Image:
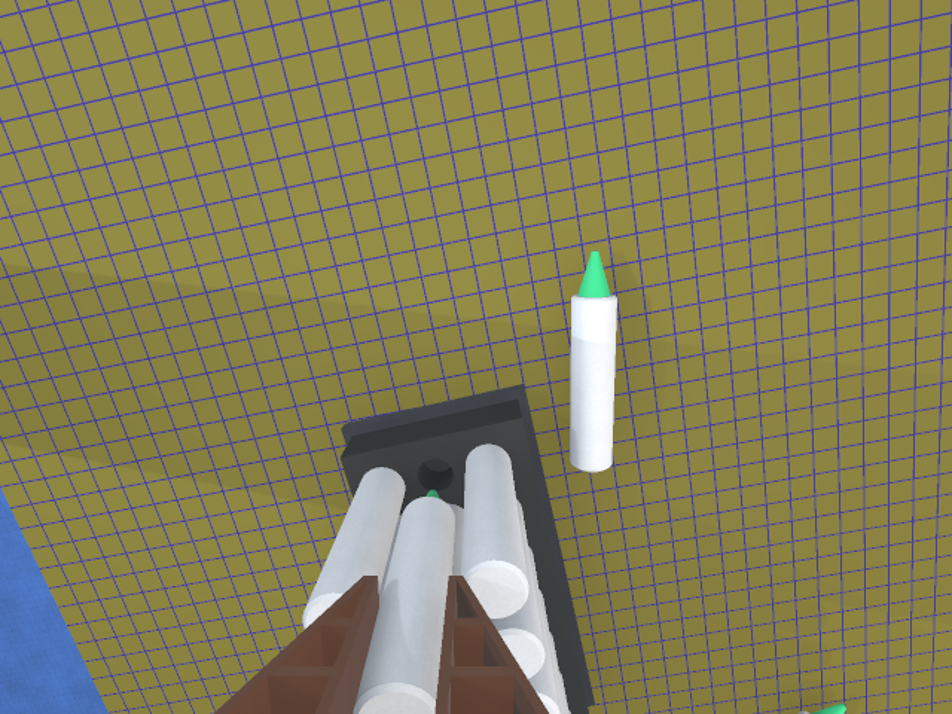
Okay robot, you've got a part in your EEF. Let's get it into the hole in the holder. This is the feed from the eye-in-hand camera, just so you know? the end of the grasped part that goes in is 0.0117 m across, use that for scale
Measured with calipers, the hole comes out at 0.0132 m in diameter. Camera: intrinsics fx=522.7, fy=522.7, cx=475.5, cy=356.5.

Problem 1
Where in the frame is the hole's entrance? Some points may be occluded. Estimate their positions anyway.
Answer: [435, 475]
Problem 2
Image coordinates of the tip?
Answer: [433, 492]
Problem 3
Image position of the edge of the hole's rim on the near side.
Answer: [438, 458]
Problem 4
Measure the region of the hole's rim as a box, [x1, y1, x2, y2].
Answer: [417, 458, 453, 491]
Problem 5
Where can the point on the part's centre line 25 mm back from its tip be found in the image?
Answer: [426, 536]
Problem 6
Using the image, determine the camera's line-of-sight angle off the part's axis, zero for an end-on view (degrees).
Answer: 30
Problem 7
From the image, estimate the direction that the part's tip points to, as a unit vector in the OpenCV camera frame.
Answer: [0.00, -0.25, 0.97]
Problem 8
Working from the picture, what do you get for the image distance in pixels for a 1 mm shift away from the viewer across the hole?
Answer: 2.5
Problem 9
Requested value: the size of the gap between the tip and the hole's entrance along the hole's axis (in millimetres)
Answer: 14.9
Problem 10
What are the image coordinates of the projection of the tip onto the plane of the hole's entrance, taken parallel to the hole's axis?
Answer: [436, 472]
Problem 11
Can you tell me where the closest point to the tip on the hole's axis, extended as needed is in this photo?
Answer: [432, 496]
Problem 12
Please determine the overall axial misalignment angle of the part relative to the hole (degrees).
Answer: 0
